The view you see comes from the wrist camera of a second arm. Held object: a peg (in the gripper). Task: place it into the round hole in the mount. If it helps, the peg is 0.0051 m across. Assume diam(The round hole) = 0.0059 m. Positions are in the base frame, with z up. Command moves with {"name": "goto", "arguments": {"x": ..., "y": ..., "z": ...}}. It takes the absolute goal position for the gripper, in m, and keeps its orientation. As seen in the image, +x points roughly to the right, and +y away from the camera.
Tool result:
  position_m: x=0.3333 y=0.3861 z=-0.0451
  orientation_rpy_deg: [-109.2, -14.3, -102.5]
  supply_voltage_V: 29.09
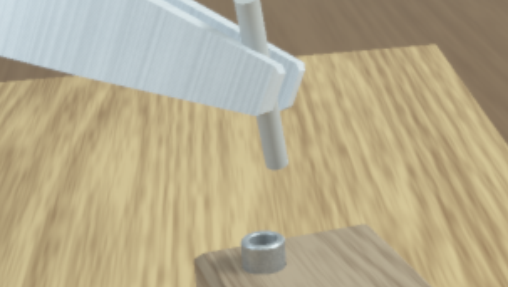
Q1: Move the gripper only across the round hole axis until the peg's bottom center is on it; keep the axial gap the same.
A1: {"name": "goto", "arguments": {"x": 0.3315, "y": 0.3619, "z": -0.0451}}
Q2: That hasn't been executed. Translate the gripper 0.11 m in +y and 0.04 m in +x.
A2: {"name": "goto", "arguments": {"x": 0.3733, "y": 0.4961, "z": -0.0451}}
